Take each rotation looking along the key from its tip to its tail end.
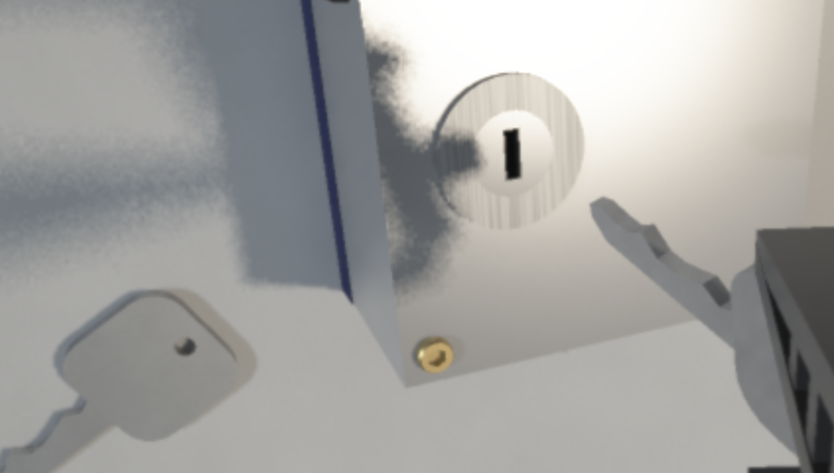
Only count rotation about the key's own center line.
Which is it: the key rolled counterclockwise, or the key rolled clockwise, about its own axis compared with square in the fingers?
Clockwise
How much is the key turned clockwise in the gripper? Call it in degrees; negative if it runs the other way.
14
